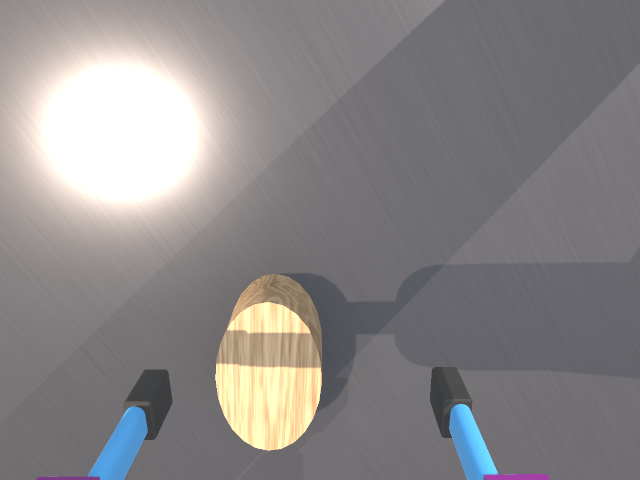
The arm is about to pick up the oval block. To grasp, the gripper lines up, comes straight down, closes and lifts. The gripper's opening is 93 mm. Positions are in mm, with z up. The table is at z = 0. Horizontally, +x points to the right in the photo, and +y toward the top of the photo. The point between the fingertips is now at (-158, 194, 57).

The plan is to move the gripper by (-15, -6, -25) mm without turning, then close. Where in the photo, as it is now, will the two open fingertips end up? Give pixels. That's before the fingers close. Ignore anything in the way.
(155, 361) and (380, 359)

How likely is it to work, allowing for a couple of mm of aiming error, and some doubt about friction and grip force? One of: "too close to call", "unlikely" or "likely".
unlikely

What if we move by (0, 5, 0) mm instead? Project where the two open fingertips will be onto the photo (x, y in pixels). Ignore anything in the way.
(169, 374) and (431, 372)
